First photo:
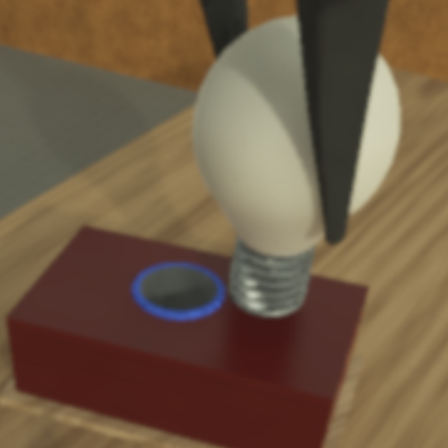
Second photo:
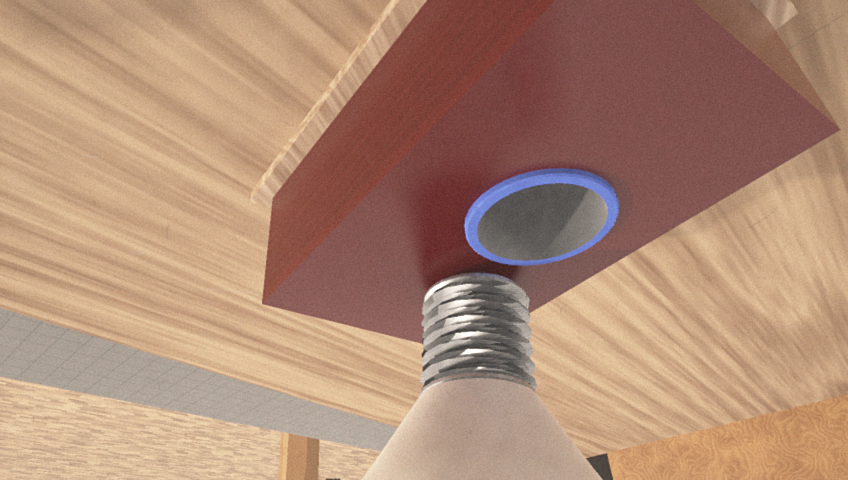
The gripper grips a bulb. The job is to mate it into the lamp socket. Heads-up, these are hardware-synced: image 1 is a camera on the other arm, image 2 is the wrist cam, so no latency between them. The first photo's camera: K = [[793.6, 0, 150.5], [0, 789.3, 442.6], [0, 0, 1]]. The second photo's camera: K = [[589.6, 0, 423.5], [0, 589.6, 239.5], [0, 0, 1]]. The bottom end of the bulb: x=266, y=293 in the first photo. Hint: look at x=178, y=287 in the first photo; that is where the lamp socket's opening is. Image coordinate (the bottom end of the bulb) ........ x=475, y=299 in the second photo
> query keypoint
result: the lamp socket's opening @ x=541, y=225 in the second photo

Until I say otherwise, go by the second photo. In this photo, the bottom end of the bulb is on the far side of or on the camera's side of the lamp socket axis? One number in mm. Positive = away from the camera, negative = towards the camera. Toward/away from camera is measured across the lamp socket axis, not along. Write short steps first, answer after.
The second photo: leading end at x=475, y=299, lamp socket at x=541, y=225
The first photo: leading end at x=266, y=293, lamp socket at x=178, y=287
Let g be the gap along the axis, d the offset away from the second photo's camera, and s the offset to the right in the second photo
s ≈ -17.2 mm
In the second photo it looks 14.0 mm out along the axis: 0.83 g + 0.56 d + 0.05 s = 14.0
In the first photo it looks 29.8 mm across the axis (right is positive): 0.86 d - 0.5 s = 29.8
Solving: g = 1.3 mm, d = 24.7 mm
Answer: 24.7
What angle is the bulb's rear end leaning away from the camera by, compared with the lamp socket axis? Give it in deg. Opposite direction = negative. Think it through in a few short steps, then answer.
Leading end at x=475, y=299
30 mm back along its center line: x=478, y=420
If it were straight, that would be at x=491, y=422
The difference has a component of 2.2 px towards the camera
At about 1.5 px/mm, that's 2.2 / 1.5 = 1.5 mm
Its rear end leans asin(1.5 / 30) = 3° that way, so its leading end points away from the camera
Answer: -3
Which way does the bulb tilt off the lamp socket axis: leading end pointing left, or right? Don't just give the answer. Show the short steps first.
Leading end at x=475, y=299
30 mm back along its center line: x=478, y=420
If it were straight, that would be at x=491, y=422
The difference has a component of 12.0 px left
At about 4.69 px/mm, that's 12.0 / 4.69 = 2.6 mm
Its rear end leans asin(2.6 / 30) = 5° that way, so its leading end points right
Answer: Right
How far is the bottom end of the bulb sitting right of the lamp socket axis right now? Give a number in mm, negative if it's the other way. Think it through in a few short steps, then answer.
Leading end at x=475, y=299, lamp socket at x=541, y=225
Gap along the axis ≈ 1.3 mm
Pushed straight in, it lands at x=474, y=294
Its miss has a component of 77.1 px left
Scale that way ≈ 4.48 px/mm
Offset = 77.1 / 4.48 = 17.2 mm
Answer: -17.2
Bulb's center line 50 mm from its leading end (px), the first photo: x=288, y=159
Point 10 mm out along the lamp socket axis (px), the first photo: x=179, y=262
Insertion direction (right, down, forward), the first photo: [-0.02, 0.70, 0.72]
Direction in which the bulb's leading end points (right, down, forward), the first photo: [-0.01, 0.62, 0.78]
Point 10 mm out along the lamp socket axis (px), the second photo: x=550, y=266
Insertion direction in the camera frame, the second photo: [-0.07, -0.82, 0.57]
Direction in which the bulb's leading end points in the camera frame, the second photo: [0.03, -0.80, 0.60]
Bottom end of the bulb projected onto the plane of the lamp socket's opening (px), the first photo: x=266, y=296
